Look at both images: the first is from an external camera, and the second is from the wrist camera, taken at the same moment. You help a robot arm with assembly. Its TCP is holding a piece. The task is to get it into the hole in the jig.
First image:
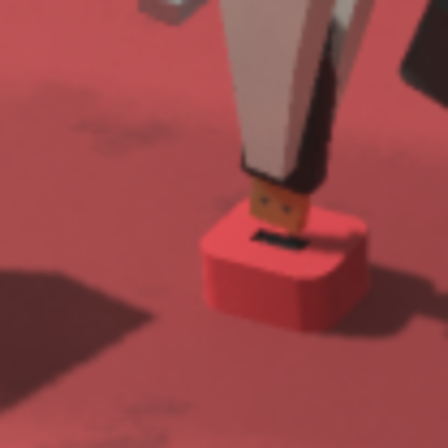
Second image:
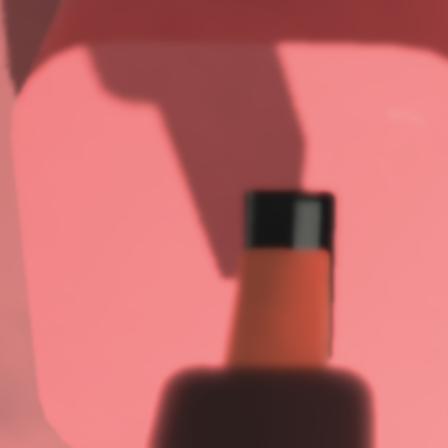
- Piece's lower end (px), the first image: [278, 221]
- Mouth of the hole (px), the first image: [280, 240]
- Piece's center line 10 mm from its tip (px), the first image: [282, 183]
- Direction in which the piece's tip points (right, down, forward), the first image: [-0.22, 0.76, 0.61]
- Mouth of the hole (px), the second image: [289, 279]
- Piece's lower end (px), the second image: [285, 348]
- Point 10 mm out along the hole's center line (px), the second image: [280, 428]
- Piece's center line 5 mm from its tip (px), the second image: [279, 415]
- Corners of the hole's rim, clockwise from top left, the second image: [242, 188], [337, 189], [332, 363], [244, 361]
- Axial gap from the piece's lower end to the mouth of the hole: 4.9 mm
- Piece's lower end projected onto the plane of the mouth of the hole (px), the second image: [289, 280]
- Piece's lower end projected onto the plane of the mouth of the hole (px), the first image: [279, 240]

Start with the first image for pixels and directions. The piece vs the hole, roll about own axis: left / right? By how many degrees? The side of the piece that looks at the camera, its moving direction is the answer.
Right, 1°

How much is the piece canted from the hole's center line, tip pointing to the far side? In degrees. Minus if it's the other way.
5
